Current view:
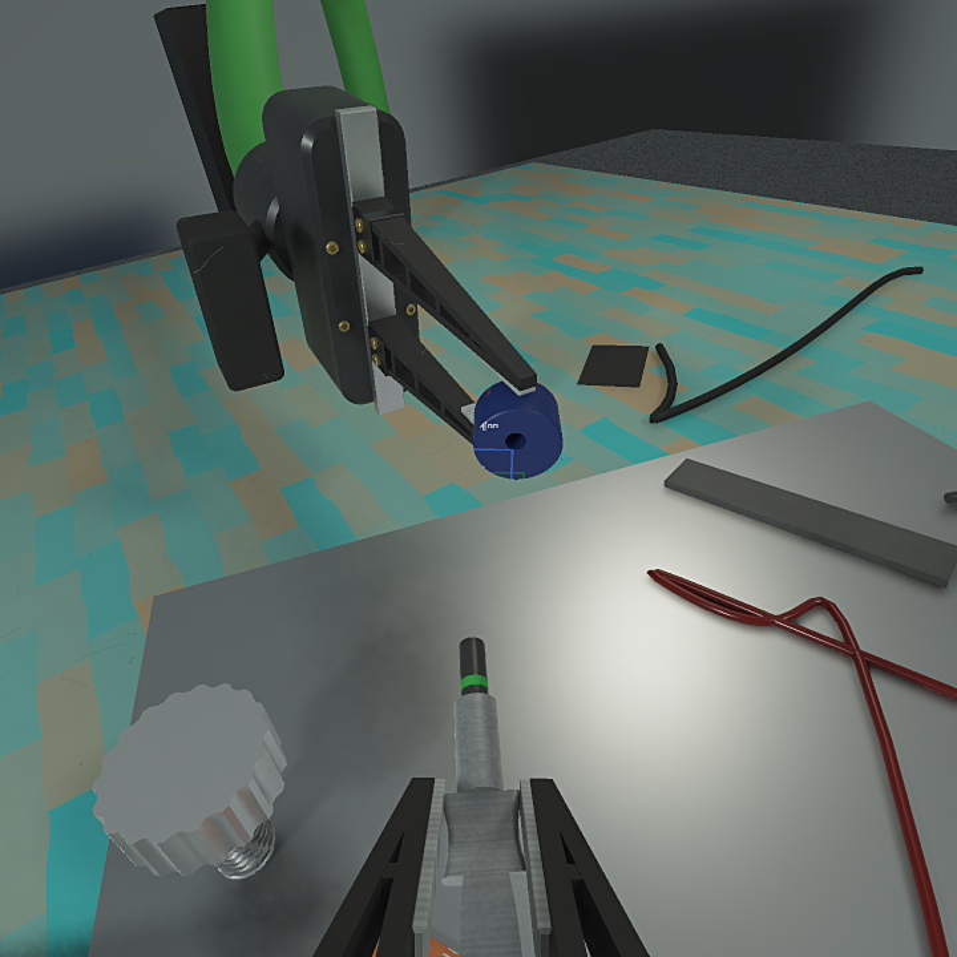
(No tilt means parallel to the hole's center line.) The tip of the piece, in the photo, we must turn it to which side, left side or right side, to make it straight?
right
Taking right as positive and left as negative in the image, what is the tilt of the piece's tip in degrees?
-3.9°
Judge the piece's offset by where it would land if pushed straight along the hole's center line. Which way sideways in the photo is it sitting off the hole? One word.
left
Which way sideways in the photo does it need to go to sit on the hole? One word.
right
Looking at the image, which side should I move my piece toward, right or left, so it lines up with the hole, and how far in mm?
Right, 12 mm
